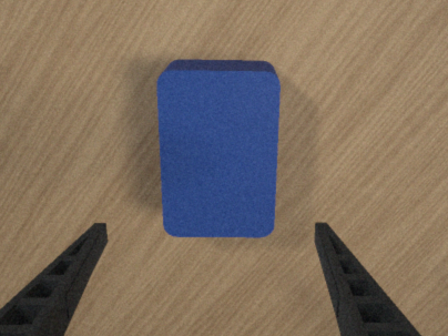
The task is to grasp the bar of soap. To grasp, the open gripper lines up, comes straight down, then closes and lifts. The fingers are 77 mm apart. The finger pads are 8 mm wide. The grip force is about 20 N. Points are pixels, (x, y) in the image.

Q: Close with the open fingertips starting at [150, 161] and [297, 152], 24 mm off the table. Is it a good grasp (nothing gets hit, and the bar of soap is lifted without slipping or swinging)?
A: Yes
